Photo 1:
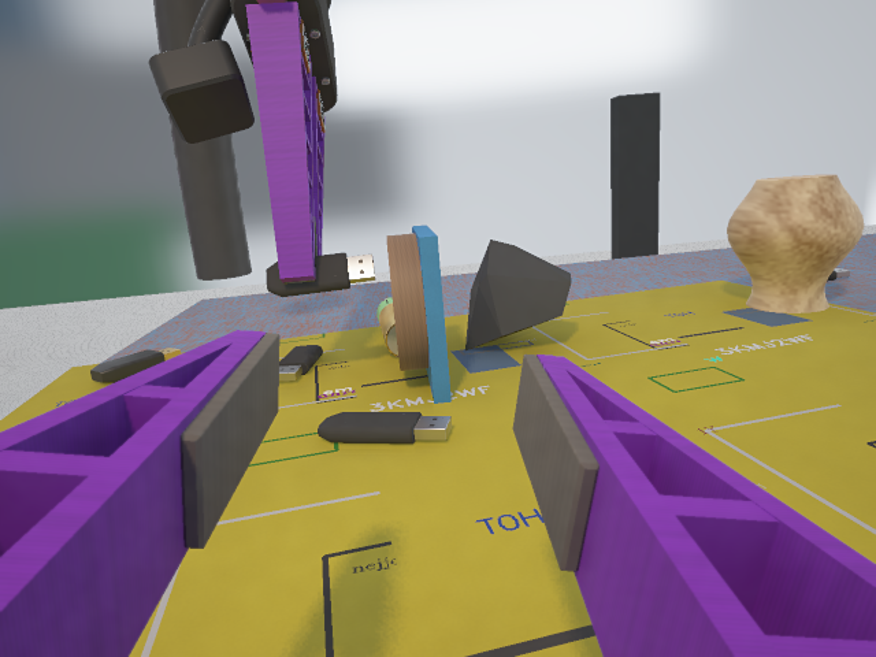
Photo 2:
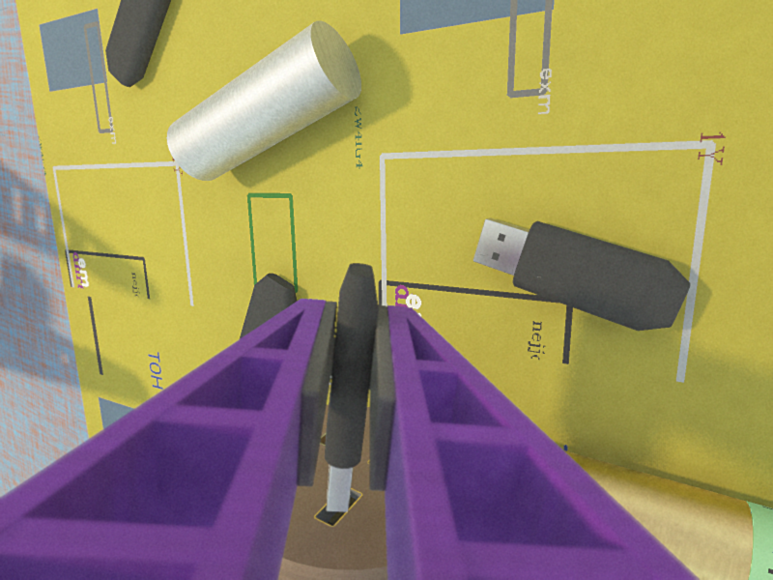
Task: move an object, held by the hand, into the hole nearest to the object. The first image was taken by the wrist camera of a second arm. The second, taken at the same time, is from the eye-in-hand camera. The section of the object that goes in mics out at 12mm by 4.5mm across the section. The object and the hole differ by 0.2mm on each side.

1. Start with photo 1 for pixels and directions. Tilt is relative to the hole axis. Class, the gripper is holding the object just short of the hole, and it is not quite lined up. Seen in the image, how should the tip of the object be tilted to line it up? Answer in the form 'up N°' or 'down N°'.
down 1.7°
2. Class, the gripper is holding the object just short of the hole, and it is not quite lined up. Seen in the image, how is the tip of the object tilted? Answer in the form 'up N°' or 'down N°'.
up 1.7°
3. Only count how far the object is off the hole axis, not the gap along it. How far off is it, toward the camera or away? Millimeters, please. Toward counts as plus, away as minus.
-1 mm
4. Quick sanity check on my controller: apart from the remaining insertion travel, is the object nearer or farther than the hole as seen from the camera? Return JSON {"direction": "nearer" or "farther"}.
{"direction": "farther"}
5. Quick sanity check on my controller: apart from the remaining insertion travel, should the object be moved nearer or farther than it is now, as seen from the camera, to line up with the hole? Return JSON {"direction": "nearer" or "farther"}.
{"direction": "nearer"}
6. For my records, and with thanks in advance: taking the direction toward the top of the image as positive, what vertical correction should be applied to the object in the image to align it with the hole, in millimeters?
-5 mm
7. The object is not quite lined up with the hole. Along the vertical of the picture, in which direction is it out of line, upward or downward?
Upward
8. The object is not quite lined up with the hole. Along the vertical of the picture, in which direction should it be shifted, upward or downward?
Downward
